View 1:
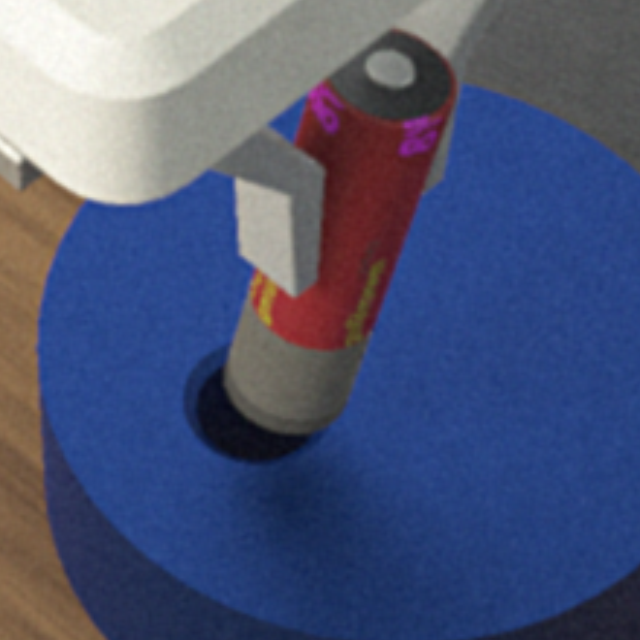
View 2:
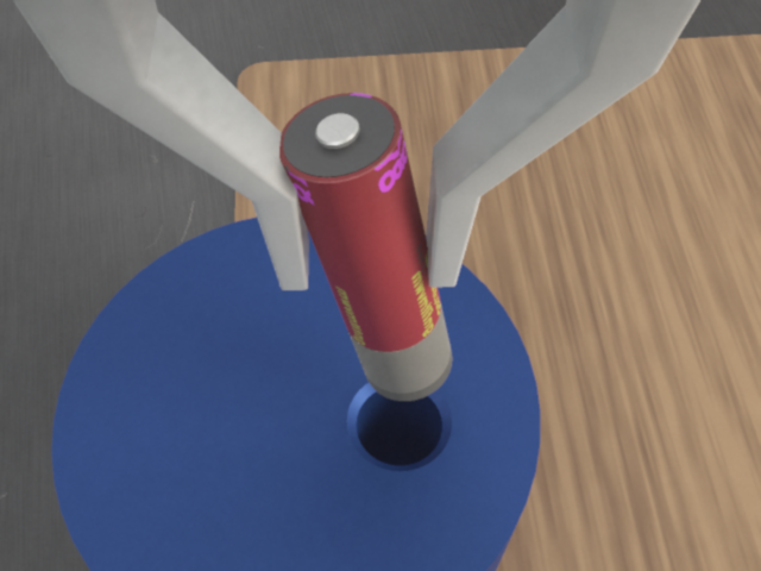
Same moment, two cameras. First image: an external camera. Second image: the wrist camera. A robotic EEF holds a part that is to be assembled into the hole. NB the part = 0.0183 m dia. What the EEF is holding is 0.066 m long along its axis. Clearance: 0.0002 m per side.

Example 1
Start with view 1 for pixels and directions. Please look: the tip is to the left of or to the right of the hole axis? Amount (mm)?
Right, 4 mm
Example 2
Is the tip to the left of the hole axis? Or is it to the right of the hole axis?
Right
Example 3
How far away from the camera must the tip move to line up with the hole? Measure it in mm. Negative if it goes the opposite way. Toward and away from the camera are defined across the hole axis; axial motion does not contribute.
6
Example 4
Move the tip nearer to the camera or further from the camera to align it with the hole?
Further
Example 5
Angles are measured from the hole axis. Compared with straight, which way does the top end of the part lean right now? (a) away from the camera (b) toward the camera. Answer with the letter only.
a
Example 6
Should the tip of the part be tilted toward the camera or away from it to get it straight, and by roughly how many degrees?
Away from the camera, 6°
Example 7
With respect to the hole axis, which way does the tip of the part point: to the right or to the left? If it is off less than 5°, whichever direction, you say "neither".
Left
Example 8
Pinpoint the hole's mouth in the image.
(258, 401)
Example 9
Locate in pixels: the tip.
(286, 384)
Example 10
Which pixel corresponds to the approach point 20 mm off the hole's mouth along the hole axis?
(262, 324)
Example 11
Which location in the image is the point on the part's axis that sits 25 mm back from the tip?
(323, 273)
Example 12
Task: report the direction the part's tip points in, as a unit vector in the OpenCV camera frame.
[-0.14, 0.68, 0.72]
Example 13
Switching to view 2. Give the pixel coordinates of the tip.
(408, 362)
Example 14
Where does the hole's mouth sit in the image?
(399, 420)
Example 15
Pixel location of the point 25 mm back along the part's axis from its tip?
(386, 292)
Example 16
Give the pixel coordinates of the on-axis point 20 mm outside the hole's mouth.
(401, 379)
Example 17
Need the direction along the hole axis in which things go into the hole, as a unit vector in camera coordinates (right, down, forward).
[0.00, 0.54, 0.84]
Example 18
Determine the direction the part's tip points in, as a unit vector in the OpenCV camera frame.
[0.18, 0.58, 0.79]
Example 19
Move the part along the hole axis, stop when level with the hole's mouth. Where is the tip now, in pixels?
(406, 391)
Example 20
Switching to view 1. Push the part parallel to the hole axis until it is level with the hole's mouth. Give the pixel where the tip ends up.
(282, 436)
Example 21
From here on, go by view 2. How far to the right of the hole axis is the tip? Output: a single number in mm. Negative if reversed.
1
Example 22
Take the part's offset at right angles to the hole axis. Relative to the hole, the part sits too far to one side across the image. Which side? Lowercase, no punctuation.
right
